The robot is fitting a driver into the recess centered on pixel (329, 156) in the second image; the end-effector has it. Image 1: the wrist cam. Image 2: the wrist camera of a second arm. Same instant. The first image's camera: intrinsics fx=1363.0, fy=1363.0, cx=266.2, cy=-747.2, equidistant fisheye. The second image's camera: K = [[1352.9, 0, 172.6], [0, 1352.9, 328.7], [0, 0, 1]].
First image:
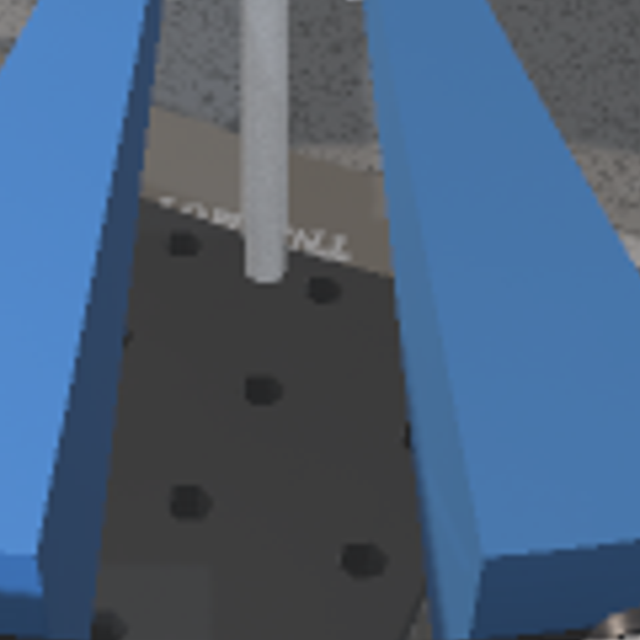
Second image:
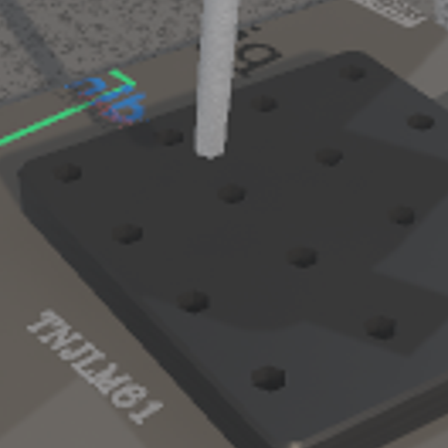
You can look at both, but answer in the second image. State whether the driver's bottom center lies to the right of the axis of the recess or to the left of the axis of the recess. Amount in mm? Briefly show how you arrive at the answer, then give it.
Bottom at (209, 149), recess at (329, 156)
Gap along the axis ≈ 16.7 mm
Pushed straight in, it lands at (207, 219)
Its miss has a component of 117.9 px left
Scale that way ≈ 4.89 px/mm
Offset = 117.9 / 4.89 = 24.1 mm
Answer: Left, 24.1 mm

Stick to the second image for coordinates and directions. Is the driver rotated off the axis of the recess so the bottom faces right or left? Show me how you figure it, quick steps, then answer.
Bottom at (209, 149)
20 mm back along its center line: (216, 62)
If it were straight, that would be at (211, 57)
The difference has a component of 5.8 px right
At about 5.54 px/mm, that's 5.8 / 5.54 = 1.0 mm
Its rear end leans asin(1.0 / 20) = 3° that way, so its bottom points left
Answer: Left

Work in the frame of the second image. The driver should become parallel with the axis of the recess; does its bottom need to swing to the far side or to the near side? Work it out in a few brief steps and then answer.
Bottom at (209, 149)
20 mm back along its center line: (216, 62)
If it were straight, that would be at (211, 57)
The difference has a component of 4.5 px to the near side
At about 2.88 px/mm, that's 4.5 / 2.88 = 1.6 mm
Its rear end leans asin(1.6 / 20) = 5° that way, so its bottom points to the far side
Answer: Near side

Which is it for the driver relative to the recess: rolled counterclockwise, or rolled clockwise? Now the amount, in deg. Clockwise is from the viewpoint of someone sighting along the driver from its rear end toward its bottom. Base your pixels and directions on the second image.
Hard to tell from this view: probably between 27° clockwise and 7° counterclockwise. I'd look again from closer, or from another side.

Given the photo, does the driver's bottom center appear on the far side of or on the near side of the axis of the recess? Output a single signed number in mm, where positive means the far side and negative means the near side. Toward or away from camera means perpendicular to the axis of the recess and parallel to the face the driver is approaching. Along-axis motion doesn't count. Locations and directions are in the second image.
-24.1
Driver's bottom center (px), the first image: (265, 272)
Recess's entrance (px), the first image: (188, 502)
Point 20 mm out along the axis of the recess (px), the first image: (197, 420)
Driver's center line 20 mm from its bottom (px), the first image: (265, 172)
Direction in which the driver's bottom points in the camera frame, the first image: [0.00, 1.00, 0.00]
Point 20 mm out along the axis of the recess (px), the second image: (337, 74)
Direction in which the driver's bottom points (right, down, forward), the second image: [-0.04, 0.69, 0.72]
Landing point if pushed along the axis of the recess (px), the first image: (255, 343)
